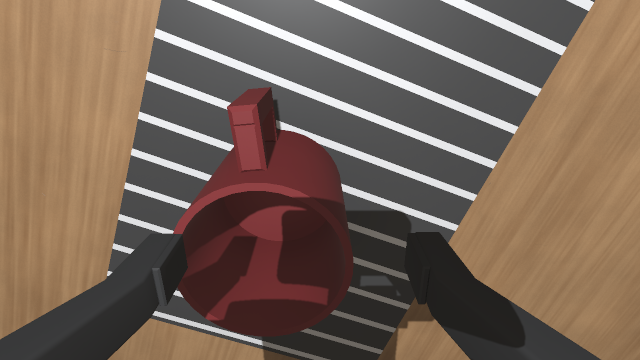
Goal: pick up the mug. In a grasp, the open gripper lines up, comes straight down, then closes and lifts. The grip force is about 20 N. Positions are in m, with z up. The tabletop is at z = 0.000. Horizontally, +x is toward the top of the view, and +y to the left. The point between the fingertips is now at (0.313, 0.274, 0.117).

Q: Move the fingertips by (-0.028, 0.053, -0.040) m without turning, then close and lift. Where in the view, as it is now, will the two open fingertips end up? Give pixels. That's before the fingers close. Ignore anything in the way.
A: (106, 254) and (260, 253)

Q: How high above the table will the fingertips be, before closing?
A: 0.076 m

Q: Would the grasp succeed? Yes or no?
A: Yes
